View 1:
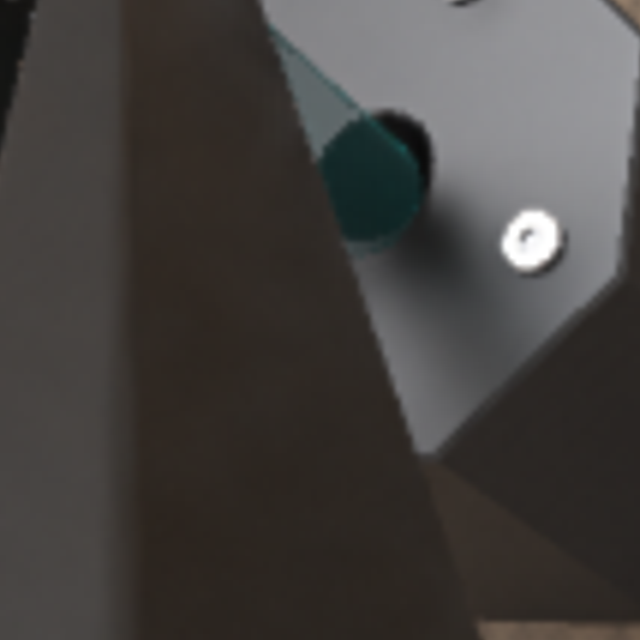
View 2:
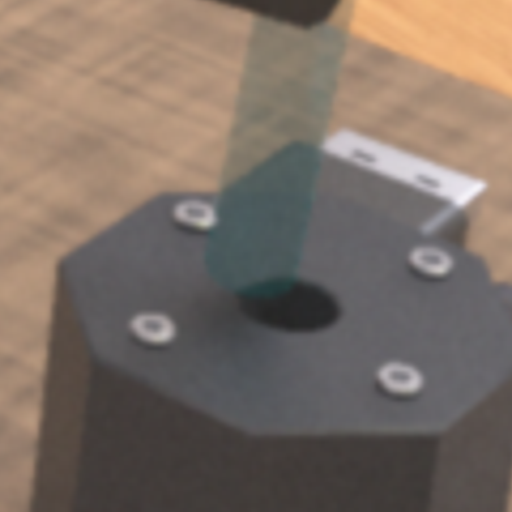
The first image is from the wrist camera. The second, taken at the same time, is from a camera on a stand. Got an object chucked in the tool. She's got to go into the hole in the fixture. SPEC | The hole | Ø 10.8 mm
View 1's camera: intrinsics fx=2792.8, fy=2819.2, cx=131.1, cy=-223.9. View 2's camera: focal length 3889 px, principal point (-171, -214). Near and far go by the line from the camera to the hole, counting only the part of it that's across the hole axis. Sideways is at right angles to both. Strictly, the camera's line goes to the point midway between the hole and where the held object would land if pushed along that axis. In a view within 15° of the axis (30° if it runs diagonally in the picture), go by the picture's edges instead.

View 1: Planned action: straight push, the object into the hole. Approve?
No. Tilt the object's rear end 3° to the near side, pivoting on its tip. Move the object 1.7 mm toward the top of the picture and 4.3 mm to the far side. Then push it straight in.
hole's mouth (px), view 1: (372, 175)
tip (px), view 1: (373, 203)
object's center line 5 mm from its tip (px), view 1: (340, 174)
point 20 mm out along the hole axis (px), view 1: (241, 67)
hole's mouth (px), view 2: (289, 303)
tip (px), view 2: (248, 274)
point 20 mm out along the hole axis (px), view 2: (312, 138)
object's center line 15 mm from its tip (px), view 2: (274, 152)
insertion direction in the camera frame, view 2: [-0.07, 0.91, 0.41]
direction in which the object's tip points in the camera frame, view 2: [-0.13, 0.90, 0.41]
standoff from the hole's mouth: 3.0 mm
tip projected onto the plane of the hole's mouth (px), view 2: (245, 298)
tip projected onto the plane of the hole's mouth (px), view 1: (392, 218)
